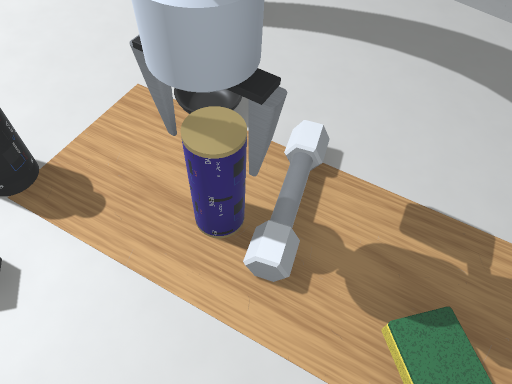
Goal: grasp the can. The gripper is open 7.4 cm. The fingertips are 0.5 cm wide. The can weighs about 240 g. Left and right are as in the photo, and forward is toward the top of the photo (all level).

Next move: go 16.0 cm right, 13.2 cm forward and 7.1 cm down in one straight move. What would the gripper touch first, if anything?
Nothing
